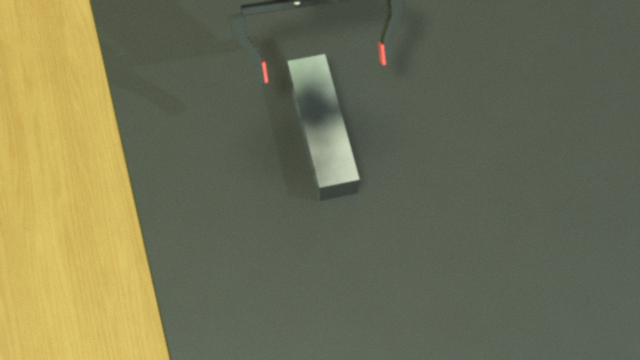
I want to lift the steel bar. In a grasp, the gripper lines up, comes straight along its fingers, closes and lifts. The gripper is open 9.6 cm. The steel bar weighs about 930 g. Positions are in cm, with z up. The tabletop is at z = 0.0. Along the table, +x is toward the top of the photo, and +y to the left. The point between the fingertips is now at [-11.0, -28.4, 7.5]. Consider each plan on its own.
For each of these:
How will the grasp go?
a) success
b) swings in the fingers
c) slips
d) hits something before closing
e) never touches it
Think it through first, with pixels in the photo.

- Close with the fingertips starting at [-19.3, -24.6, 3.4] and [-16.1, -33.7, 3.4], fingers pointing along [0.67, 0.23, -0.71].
Open fingertips: [279, 184] and [387, 151]
Their height above the table: 3.4 cm
Way in: clear.
Between the pads: nothing. They close 0.3 cm short of it.
Answer: e

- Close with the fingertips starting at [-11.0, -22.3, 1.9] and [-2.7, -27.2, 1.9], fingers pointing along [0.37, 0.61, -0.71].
Open fingertips: [255, 107] and [311, 30]
Their height above the table: 1.9 cm
Way in: clear.
The fingers overlap it by 1.8 cm from their tips.
They meet a corner or a slope.
That's too steep for friction to hold.
Answer: c
